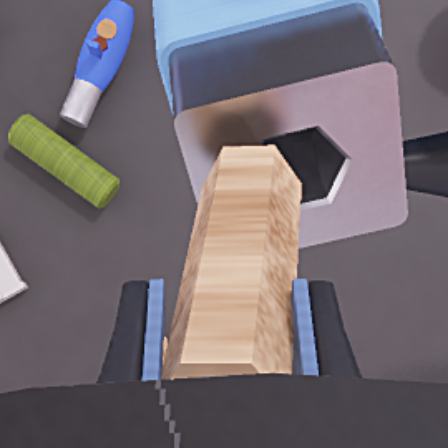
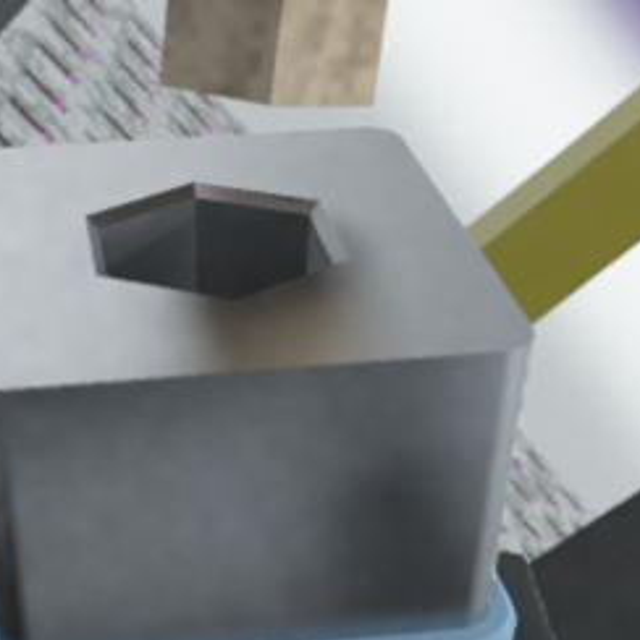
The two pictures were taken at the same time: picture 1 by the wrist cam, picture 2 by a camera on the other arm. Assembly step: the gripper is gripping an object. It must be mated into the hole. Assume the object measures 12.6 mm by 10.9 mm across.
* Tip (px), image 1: [251, 185]
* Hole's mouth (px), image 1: [297, 172]
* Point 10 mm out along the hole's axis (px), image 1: [309, 218]
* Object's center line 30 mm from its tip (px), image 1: [230, 338]
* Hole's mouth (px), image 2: [213, 236]
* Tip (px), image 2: [263, 86]
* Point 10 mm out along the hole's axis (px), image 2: [213, 32]
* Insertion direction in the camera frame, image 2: [0.01, 0.76, 0.66]
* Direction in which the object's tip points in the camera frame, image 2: [-0.10, 0.86, 0.51]
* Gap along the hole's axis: 5.3 mm
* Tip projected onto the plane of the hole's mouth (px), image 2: [261, 185]
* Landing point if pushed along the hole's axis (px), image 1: [246, 161]
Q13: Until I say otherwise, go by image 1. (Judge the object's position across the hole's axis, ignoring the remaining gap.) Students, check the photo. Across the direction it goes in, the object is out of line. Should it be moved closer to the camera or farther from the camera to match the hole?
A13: Farther
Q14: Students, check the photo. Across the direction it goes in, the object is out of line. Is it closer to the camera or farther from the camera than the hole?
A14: Closer
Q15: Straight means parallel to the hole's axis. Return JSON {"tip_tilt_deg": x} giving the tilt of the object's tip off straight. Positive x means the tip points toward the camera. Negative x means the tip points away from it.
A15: {"tip_tilt_deg": -7.7}
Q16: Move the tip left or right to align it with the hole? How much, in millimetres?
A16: Right, 6.2 mm
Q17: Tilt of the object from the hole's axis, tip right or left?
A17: Right
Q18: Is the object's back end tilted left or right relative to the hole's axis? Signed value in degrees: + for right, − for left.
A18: -9.1
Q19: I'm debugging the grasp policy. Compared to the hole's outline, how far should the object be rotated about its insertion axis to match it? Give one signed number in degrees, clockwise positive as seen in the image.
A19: -7.6°
